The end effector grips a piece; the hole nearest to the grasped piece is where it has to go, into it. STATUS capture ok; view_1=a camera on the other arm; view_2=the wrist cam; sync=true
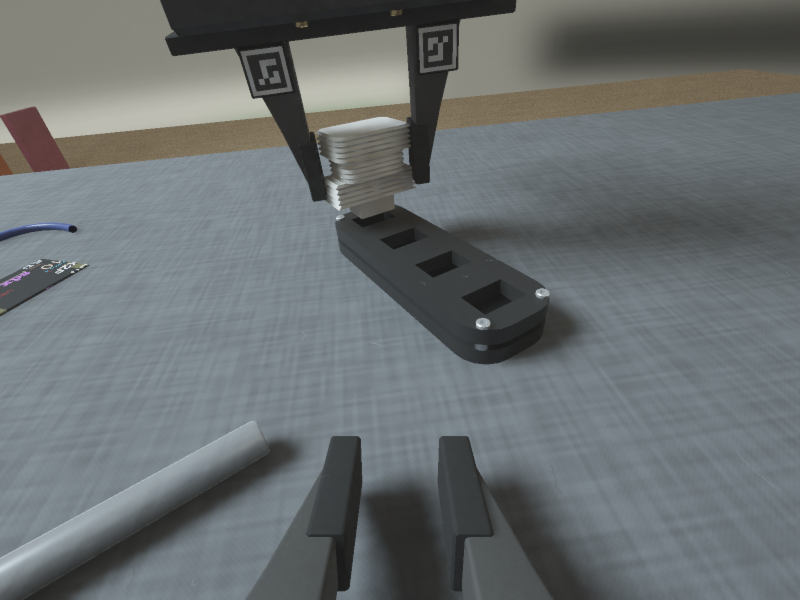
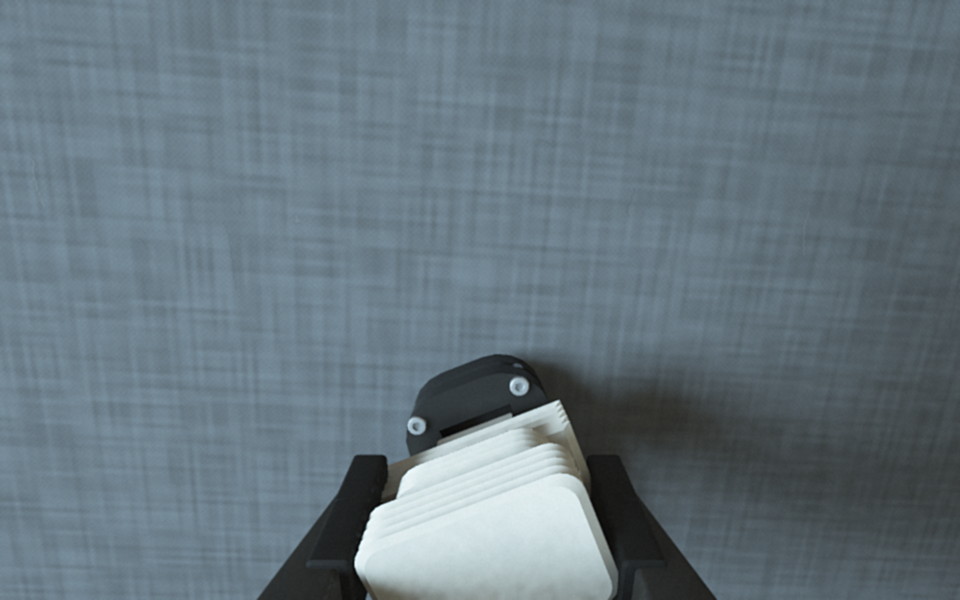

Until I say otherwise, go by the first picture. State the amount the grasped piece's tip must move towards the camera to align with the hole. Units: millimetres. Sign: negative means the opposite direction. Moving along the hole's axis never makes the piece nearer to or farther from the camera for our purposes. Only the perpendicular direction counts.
0

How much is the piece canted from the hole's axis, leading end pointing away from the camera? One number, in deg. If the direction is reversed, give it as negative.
0

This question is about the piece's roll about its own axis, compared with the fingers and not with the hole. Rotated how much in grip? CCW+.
+22°

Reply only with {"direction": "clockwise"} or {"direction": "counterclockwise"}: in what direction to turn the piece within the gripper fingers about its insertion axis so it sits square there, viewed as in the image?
{"direction": "clockwise"}

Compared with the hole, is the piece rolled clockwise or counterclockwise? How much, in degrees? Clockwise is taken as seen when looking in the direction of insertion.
0 degrees

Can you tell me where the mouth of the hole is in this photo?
(373, 218)

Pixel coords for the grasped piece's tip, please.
(372, 210)

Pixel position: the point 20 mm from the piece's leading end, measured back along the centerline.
(367, 171)

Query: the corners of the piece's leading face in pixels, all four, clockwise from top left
(351, 211), (382, 202), (393, 209), (362, 219)

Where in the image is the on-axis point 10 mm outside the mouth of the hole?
(371, 199)

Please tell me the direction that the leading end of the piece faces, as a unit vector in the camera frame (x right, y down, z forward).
[0.07, 0.81, 0.58]

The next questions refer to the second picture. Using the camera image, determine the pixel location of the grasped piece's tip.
(483, 447)

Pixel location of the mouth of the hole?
(483, 438)

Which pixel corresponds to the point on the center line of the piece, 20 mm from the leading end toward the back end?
(486, 497)

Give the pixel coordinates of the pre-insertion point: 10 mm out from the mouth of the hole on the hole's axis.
(484, 459)

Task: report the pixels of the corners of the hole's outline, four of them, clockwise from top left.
(439, 430), (510, 403), (527, 446), (458, 472)

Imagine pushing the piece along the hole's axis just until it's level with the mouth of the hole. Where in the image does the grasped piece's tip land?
(483, 438)

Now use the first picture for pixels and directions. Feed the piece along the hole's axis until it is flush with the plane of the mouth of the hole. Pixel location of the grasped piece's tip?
(373, 218)
